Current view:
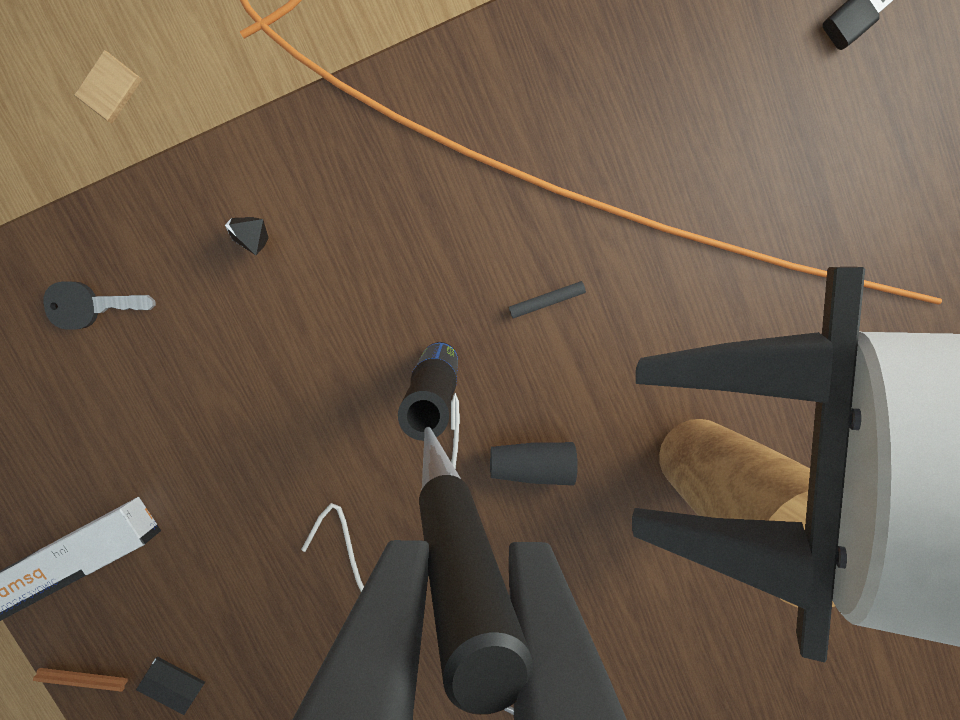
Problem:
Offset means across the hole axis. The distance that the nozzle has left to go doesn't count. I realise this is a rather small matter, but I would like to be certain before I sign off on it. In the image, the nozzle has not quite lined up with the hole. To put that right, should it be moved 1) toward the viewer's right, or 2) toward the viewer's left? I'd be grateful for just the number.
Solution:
2

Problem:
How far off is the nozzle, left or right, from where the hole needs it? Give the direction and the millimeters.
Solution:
2.5 mm right

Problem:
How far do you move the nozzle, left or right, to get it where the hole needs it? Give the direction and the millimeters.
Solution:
2.5 mm left

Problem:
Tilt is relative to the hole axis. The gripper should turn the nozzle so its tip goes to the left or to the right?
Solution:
So the tip goes to the right.
